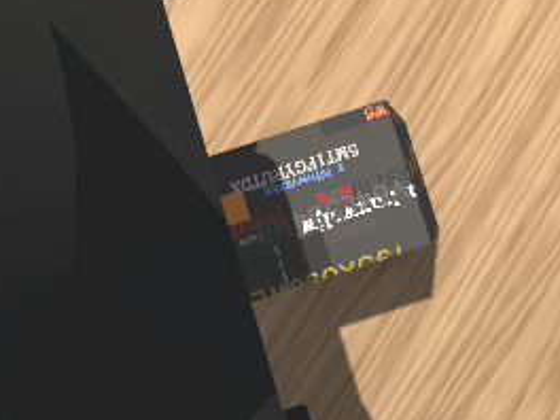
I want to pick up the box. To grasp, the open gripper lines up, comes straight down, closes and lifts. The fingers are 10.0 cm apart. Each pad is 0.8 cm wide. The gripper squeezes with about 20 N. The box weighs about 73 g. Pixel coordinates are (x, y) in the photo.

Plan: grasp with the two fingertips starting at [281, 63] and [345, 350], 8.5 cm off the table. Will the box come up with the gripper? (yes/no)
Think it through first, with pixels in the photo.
Way in: clear.
Between the pads: nothing. They close 1.0 cm short of it.
Answer: no
